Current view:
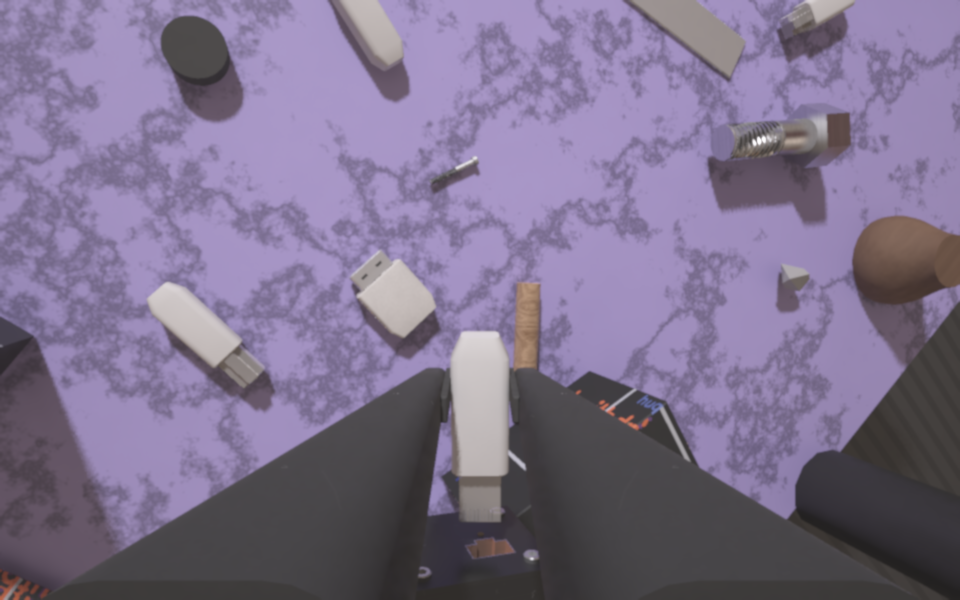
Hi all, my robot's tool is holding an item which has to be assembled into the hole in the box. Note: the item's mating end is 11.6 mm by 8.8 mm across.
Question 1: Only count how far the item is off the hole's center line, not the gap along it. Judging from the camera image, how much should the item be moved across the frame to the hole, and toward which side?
3.1 mm toward the right

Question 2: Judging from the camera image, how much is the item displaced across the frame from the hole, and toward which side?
3.1 mm toward the left

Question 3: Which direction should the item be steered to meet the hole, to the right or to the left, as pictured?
It should be steered to the right.

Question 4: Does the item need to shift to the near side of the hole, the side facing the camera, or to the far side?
near

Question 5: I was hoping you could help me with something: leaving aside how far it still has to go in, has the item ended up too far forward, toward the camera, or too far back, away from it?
back

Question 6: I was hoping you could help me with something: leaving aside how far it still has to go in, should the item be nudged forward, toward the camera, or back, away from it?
forward

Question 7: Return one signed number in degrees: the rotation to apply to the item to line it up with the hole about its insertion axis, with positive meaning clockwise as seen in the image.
-18

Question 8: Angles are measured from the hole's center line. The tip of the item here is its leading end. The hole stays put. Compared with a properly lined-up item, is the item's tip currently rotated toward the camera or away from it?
The tip is rotated 5° away from the camera.

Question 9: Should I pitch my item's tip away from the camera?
No.

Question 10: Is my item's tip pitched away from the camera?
Yes.
